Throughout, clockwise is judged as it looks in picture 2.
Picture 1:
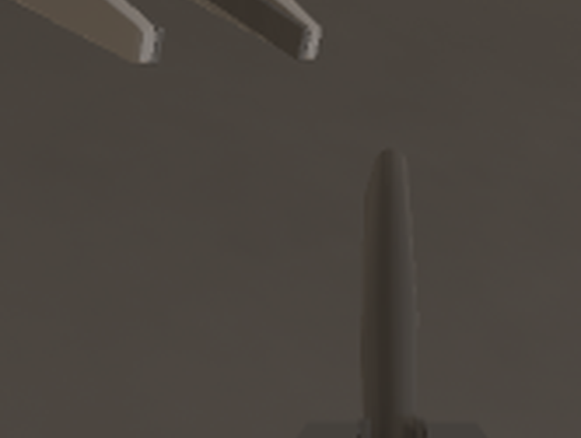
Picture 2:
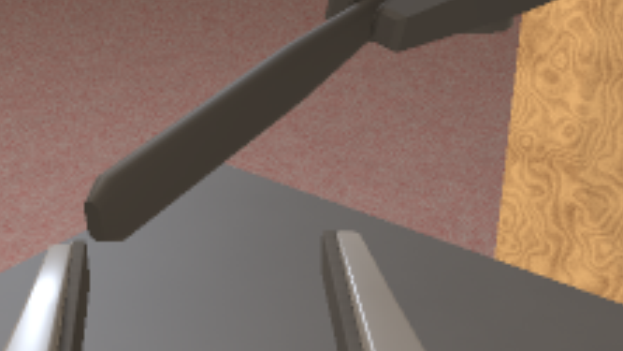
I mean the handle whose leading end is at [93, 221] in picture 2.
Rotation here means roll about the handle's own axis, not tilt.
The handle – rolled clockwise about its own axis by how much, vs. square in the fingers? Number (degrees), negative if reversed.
-15.6

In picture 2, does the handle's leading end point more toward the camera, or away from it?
toward
